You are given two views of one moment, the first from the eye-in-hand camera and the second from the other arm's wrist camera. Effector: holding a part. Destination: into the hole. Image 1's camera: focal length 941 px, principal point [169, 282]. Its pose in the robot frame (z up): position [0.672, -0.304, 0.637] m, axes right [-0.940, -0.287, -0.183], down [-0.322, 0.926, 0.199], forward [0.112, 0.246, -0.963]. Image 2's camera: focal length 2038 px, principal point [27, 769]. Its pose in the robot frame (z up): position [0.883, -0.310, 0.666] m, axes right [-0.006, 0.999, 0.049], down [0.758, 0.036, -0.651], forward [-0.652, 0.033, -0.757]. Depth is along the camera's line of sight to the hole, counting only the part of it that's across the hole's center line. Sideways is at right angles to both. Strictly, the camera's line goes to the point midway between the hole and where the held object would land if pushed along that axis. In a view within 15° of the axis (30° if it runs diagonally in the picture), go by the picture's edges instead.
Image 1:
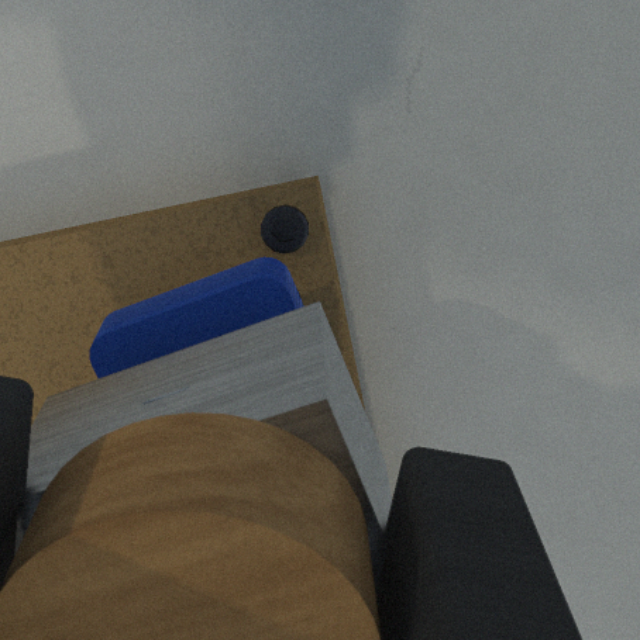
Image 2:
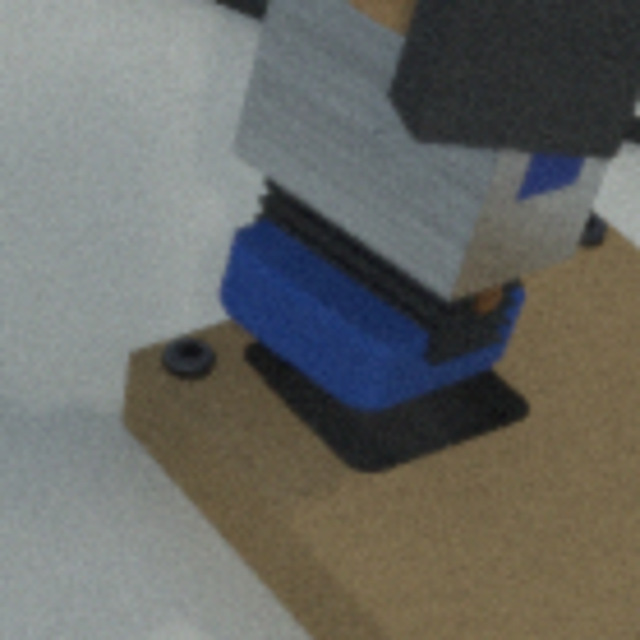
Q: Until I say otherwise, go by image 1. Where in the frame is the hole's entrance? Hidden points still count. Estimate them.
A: [221, 383]
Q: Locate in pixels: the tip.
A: [224, 368]
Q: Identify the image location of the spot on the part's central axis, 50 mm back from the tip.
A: [186, 600]
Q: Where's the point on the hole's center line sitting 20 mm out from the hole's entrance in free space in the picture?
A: [201, 429]
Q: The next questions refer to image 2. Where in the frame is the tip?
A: [358, 333]
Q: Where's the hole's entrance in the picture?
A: [385, 380]
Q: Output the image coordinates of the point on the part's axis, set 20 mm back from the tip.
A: [405, 187]
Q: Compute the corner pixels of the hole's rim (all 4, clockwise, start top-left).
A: [231, 348], [408, 290], [541, 413], [359, 480]
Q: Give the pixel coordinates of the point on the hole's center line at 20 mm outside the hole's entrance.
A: [415, 247]
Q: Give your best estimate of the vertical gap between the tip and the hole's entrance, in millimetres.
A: 7.2 mm
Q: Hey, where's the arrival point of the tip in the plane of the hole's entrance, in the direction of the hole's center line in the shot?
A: [348, 379]
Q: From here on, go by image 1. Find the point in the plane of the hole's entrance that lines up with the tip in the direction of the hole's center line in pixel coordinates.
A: [230, 354]
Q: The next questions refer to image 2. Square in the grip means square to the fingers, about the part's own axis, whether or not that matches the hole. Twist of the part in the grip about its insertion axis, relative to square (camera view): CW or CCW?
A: CCW
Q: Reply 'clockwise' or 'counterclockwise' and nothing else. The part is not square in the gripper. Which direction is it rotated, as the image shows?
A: counterclockwise
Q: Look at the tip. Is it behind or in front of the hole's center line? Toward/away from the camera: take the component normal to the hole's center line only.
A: in front
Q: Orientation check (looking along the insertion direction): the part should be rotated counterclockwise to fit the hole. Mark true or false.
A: False
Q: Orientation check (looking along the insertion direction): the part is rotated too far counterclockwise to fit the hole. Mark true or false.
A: True
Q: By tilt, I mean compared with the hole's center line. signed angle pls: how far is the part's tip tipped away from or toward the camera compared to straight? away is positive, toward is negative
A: -7°
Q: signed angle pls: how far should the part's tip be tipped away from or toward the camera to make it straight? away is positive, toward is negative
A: +7°
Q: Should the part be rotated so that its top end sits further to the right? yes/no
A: no
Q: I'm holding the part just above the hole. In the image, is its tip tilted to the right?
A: No
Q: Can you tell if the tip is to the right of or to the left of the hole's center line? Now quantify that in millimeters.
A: left, 4.6 mm
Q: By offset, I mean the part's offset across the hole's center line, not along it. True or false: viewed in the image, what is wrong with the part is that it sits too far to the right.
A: False
